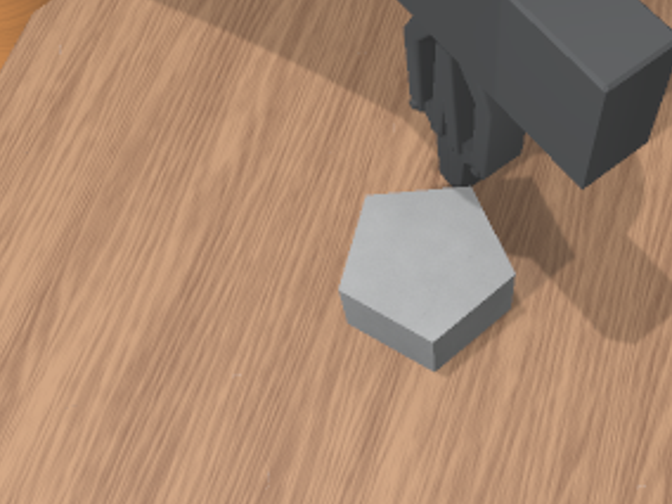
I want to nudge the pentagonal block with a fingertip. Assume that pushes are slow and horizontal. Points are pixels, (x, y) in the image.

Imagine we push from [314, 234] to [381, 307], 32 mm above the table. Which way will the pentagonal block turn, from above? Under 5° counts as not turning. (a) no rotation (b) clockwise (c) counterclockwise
c
